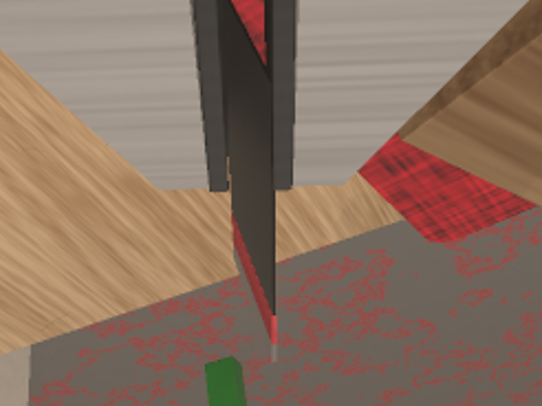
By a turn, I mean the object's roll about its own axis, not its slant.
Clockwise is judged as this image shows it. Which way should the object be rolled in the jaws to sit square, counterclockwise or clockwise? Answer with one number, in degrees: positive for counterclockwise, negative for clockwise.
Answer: -16
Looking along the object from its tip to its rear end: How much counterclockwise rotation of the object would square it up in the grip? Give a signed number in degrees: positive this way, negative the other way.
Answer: 16
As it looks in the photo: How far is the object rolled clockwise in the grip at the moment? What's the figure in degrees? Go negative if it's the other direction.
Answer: -16
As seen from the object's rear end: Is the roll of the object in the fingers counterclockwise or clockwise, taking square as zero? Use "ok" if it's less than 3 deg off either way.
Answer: Counterclockwise
